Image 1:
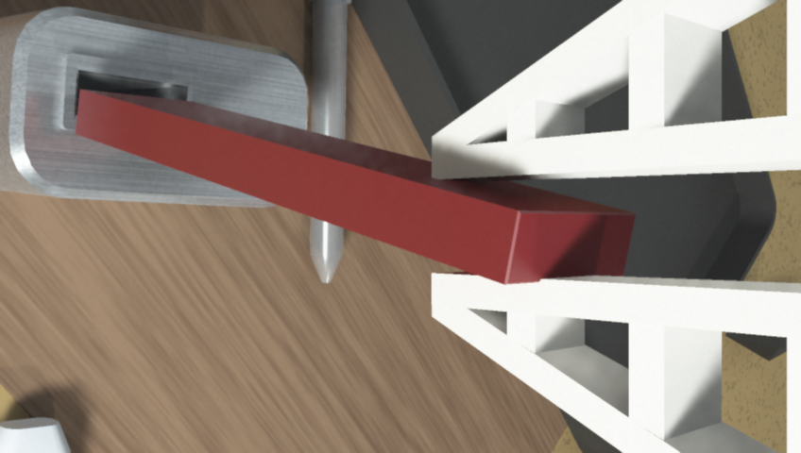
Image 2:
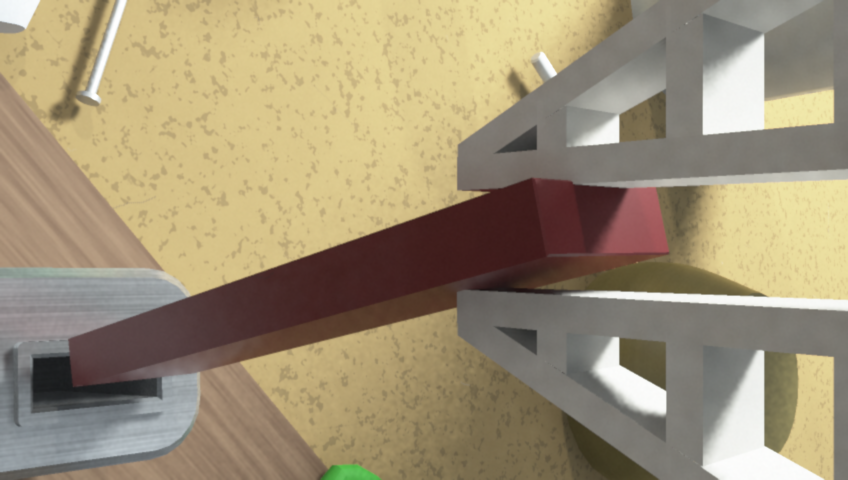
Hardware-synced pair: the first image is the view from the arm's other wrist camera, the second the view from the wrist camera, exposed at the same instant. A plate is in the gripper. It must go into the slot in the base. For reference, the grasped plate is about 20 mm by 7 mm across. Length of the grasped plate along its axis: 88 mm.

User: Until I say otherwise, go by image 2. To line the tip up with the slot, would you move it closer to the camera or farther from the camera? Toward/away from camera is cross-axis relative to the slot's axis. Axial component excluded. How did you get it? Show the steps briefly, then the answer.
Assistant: Image 2: tip at (132, 357), slot at (99, 378)
Image 1: tip at (135, 116), slot at (136, 100)
Let g be the gap along the axis, d the offset away from image 2's camera, and s the offset downward in image 2
s ≈ -3.3 mm
In image 2 it looks 4.5 mm out along the axis: 0.46 g + 0.89 d + 0.02 s = 4.5
In image 1 it looks -0.3 mm out along the axis: 0.49 g - 0.85 d + 0.2 s = -0.3
Solving: g = 5.1 mm, d = 2.5 mm
So: closer
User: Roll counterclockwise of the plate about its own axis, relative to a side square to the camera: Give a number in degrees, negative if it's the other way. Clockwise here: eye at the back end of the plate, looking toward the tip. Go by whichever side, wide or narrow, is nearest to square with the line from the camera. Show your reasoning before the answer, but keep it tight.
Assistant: Across its tip, its midline runs from (129, 334) to (135, 380)
Square to the camera, that would run from (126, 335) to (138, 379)
So it's rolled about 10° clockwise
So: -10
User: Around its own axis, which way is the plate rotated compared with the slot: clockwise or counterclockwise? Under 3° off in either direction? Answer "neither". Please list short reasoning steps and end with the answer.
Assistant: Across its tip, its midline runs from (129, 334) to (135, 380)
Matched to the slot, that would run from (130, 334) to (134, 380)
So it's rolled about 1° counterclockwise
So: neither
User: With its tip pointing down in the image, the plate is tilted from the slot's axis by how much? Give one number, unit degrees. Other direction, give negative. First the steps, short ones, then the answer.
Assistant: Tip at (132, 357)
50 mm back along its center line: (344, 295)
If it were straight, that would be at (349, 358)
The difference has a component of 63.6 px up in the image
At about 8.51 px/mm, that's 63.6 / 8.51 = 7.5 mm
Its back end leans asin(7.5 / 50) = 9° that way, so its tip points down in the image
So: 9
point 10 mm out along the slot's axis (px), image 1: (168, 99)
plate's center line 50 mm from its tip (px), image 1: (331, 174)
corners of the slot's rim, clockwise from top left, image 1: (80, 69), (189, 86), (187, 128), (77, 115)
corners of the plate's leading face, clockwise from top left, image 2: (67, 339), (186, 330), (192, 373), (72, 387)
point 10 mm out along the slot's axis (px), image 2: (132, 379)
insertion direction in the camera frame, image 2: [-0.71, 0.08, 0.70]
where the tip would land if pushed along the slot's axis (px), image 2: (115, 357)
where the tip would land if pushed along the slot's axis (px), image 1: (119, 116)
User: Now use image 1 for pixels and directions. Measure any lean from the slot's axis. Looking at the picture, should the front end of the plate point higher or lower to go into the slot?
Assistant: lower
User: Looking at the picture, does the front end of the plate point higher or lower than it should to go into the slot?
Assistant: higher
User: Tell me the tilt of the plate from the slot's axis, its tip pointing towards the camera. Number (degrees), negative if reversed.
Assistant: -1
